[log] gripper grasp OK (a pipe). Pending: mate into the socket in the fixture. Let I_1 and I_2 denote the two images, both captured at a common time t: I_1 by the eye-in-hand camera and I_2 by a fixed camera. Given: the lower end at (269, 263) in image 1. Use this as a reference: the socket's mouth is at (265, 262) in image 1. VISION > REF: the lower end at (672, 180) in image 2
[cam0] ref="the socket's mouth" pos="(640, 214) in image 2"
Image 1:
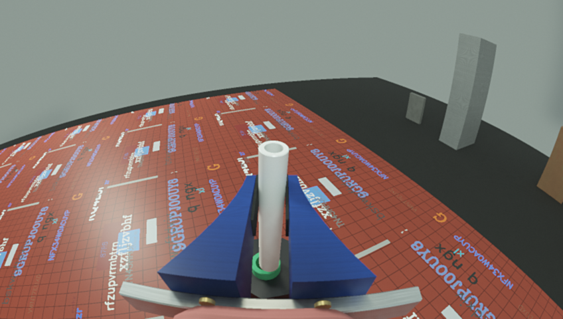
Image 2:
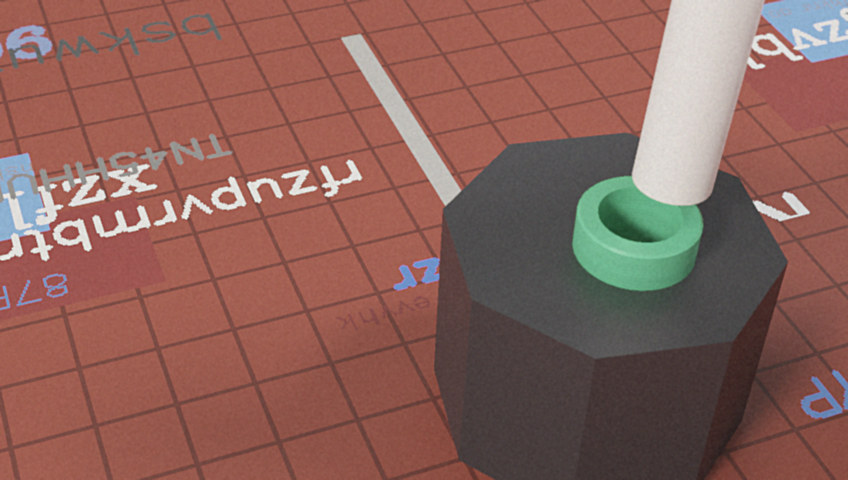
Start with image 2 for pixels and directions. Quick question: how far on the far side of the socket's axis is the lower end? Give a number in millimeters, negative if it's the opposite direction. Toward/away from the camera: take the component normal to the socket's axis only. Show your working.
Image 2: lower end at (672, 180), socket at (640, 214)
Image 1: lower end at (269, 263), socket at (265, 262)
Let g be the gap along the axis, d the offset away from image 2's camera, and s the offset to the right in image 2
s ≈ 4.1 mm
In image 2 it looks 6.4 mm out along the axis: 0.77 g + 0.64 d - 0.01 s = 6.4
In image 1 it looks 2.3 mm across the axis (right is positive): 0.94 d - 0.33 s = 2.3
Solving: g = 5.1 mm, d = 3.9 mm
So: 3.9

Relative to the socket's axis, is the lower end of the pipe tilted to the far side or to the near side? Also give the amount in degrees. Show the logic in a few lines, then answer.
Lower end at (672, 180)
20 mm back along its center line: (698, 76)
If it were straight, that would be at (692, 80)
The difference has a component of 5.0 px to the far side
At about 3.64 px/mm, that's 5.0 / 3.64 = 1.4 mm
Its upper end leans asin(1.4 / 20) = 4° that way, so its lower end points to the near side
So: 4° to the near side

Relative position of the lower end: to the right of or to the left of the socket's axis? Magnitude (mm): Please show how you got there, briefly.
Lower end at (672, 180), socket at (640, 214)
Gap along the axis ≈ 5.1 mm
Pushed straight in, it lands at (667, 204)
Its miss has a component of 24.8 px right
Scale that way ≈ 6.11 px/mm
Offset = 24.8 / 6.11 = 4.1 mm
So: 4.1 mm right

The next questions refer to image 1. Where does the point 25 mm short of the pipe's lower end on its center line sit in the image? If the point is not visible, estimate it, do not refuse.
(270, 241)

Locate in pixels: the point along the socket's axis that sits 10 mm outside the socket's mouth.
(264, 253)

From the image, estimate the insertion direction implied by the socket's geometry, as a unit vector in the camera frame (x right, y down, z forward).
[0.00, 0.86, 0.50]

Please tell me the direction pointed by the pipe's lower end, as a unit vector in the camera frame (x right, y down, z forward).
[-0.06, 0.83, 0.55]

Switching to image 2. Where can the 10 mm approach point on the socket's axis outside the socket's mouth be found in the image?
(649, 167)

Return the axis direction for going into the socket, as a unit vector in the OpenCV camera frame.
[-0.03, 0.74, 0.67]

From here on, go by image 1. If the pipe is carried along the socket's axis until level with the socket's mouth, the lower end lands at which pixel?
(269, 267)
